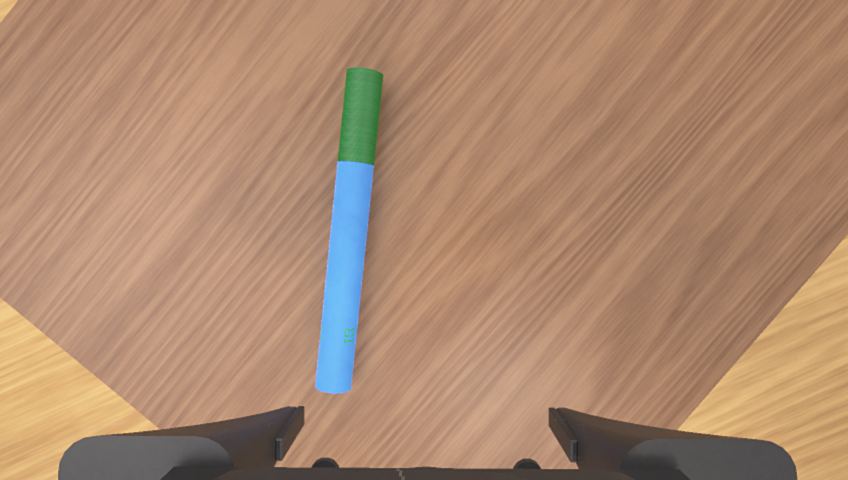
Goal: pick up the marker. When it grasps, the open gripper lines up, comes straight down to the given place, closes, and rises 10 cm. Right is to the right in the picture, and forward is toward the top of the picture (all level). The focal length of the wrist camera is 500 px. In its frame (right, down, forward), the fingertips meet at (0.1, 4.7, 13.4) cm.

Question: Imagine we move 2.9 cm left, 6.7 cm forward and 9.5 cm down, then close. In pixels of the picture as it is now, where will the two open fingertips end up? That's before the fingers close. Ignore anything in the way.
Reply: (291, 188) and (434, 189)

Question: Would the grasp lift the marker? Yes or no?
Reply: Yes

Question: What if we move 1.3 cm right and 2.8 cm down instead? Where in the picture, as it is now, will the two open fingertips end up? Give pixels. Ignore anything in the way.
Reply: (366, 381) and (567, 382)

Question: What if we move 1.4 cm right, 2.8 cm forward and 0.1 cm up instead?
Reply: (356, 310) and (604, 311)
